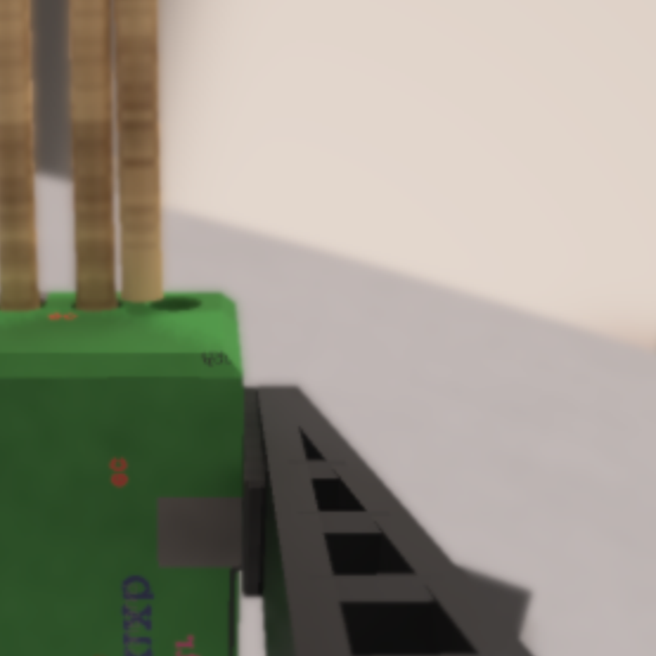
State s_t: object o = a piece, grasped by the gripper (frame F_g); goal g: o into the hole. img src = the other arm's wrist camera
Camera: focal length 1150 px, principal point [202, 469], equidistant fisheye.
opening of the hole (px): [173, 303]
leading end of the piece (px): [142, 297]
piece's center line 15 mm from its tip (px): [138, 137]
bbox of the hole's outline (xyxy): [148, 296, 199, 310]
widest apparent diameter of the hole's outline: 51 px
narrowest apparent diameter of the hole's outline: 14 px
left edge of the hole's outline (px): [148, 303]
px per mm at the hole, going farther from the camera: 2.8
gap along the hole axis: 1.3 mm
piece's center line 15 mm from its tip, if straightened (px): [140, 138]

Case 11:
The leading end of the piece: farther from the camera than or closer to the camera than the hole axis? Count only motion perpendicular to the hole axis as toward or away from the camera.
closer

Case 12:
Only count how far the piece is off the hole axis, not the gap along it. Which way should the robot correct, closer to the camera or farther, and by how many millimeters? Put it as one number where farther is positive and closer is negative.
+2.3 mm

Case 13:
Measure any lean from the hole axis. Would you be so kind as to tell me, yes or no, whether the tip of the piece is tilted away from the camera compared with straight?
No

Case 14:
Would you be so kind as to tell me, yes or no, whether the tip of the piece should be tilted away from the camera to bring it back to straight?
Yes

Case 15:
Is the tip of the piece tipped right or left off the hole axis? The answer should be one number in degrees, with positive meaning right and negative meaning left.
0.6
